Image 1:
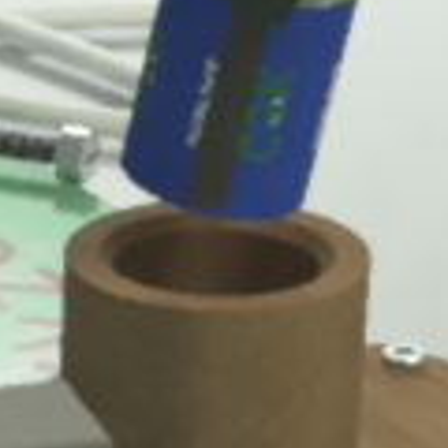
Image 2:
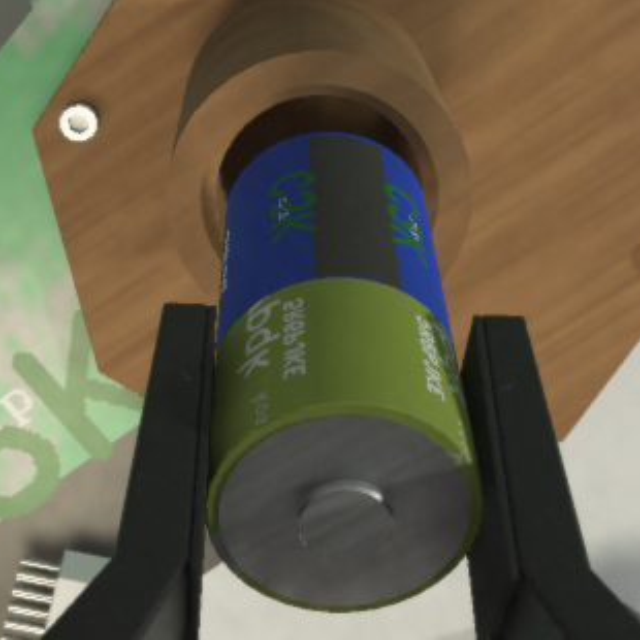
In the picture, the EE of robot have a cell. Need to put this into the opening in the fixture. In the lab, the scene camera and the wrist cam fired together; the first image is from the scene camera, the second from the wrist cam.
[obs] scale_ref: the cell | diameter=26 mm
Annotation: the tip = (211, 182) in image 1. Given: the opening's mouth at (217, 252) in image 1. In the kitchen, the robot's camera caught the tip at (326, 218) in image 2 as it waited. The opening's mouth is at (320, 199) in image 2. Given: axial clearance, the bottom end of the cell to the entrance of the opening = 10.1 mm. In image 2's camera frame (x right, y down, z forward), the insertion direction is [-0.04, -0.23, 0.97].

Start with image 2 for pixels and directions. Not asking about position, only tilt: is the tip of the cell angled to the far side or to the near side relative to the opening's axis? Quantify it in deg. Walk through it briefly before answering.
If it were straight, the cell would be seen about 22° from end-on
It's seen about 33° from end-on
Its tail end leans 33 - 22 = 11° to the far side, so its tip points to the near side
Answer: 11° to the near side

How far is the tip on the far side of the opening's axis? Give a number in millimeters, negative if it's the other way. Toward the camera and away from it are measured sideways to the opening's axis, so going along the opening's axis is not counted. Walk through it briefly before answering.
Image 2: tip at (326, 218), opening at (320, 199)
Image 1: tip at (211, 182), opening at (217, 252)
Let g be the gap along the axis, d the offset away from image 2's camera, and s the offset to the right in image 2
s ≈ 0.5 mm
In image 2 it looks 2.5 mm out along the axis: 0.37 g + 0.93 d = 2.5
In image 1 it looks 9.5 mm out along the axis: 0.93 g + 0.03 d + 0.36 s = 9.5
Solving: g = 10.1 mm, d = -1.3 mm
Answer: -1.3

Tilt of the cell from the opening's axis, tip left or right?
right

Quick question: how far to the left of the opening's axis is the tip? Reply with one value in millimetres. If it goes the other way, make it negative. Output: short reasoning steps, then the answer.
Tip at (326, 218), opening at (320, 199)
Gap along the axis ≈ 10.1 mm
Pushed straight in, it lands at (322, 190)
Its miss has a component of 3.4 px right
Scale that way ≈ 7.29 px/mm
Offset = 3.4 / 7.29 = 0.5 mm
Answer: -0.5
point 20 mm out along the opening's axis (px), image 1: (224, 114)
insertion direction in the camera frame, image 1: [0.03, 0.86, 0.51]
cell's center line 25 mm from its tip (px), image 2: (333, 342)
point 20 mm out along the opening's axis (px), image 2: (327, 259)
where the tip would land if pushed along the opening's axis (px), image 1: (207, 251)
